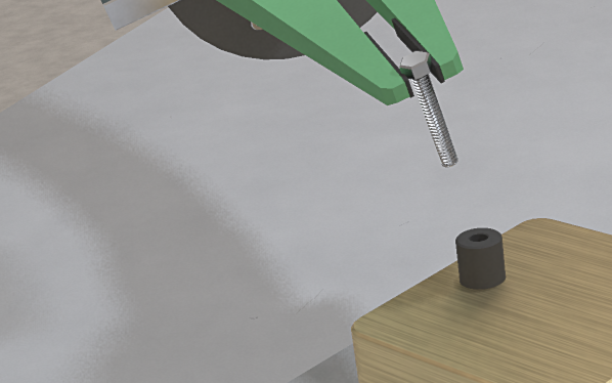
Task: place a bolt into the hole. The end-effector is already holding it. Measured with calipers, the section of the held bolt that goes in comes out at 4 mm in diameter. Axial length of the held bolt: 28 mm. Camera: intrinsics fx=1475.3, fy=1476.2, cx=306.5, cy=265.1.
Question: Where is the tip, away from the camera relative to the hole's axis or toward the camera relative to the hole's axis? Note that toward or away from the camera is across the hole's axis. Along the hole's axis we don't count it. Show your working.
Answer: Tip at (450, 162), hole at (478, 237)
Gap along the axis ≈ 16.4 mm
Pushed straight in, it lands at (457, 228)
Its miss has a component of 11.1 px away from the camera
Scale that way ≈ 1.86 px/mm
Offset = 11.1 / 1.86 = 6.0 mm
Answer: Away
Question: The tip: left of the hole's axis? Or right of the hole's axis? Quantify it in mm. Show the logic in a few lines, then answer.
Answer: Tip at (450, 162), hole at (478, 237)
Gap along the axis ≈ 16.4 mm
Pushed straight in, it lands at (457, 228)
Its miss has a component of 20.5 px left
Scale that way ≈ 4.41 px/mm
Offset = 20.5 / 4.41 = 4.6 mm
Answer: 4.6 mm left
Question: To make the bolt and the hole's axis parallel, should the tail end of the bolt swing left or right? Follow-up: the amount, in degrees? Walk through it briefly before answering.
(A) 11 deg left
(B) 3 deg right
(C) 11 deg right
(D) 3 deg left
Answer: Tip at (450, 162)
20 mm back along its center line: (424, 89)
If it were straight, that would be at (441, 78)
The difference has a component of 17.6 px left
At about 4.59 px/mm, that's 17.6 / 4.59 = 3.8 mm
Its tail end leans asin(3.8 / 20) = 11° that way, so its tip points right
Answer: C
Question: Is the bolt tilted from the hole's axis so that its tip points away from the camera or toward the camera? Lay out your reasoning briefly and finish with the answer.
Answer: If it were straight, the bolt would be seen about 68° from end-on
It's seen about 58° from end-on
Its tail end leans 68 - 58 = 10° toward the camera, so its tip points away from the camera
Answer: Away
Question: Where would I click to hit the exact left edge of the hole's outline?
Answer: (469, 238)
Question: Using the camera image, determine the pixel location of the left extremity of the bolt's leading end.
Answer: (441, 164)
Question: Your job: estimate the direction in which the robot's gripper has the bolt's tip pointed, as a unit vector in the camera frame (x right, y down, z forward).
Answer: [0.33, 0.76, 0.56]
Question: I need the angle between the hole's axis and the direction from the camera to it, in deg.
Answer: 65
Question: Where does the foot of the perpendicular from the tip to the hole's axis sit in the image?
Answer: (471, 170)
